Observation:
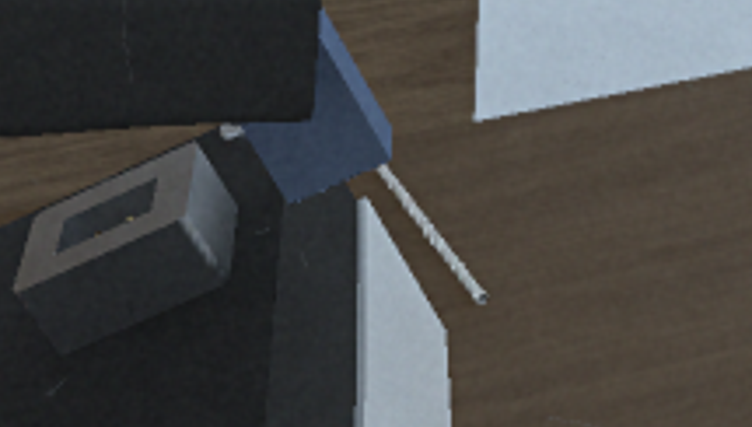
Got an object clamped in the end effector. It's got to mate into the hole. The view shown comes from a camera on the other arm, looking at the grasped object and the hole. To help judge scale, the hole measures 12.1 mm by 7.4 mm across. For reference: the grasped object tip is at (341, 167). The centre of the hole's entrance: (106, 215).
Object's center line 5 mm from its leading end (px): (318, 128)
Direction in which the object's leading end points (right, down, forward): [0.46, 0.77, 0.44]
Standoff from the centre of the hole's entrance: 0 mm
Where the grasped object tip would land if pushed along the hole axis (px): (342, 168)
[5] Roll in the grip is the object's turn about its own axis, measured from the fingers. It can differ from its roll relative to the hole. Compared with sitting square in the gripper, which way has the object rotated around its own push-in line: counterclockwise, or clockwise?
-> It has rotated clockwise, by 27 degrees.
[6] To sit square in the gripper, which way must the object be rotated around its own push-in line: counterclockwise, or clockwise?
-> It must be rotated counterclockwise, by 27 degrees.
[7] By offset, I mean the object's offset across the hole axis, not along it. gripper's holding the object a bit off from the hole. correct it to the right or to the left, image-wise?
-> to the left
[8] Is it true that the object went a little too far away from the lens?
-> No
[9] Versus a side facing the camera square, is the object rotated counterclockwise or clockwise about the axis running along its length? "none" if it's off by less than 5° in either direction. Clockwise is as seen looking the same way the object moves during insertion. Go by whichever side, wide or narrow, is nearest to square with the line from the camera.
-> Clockwise
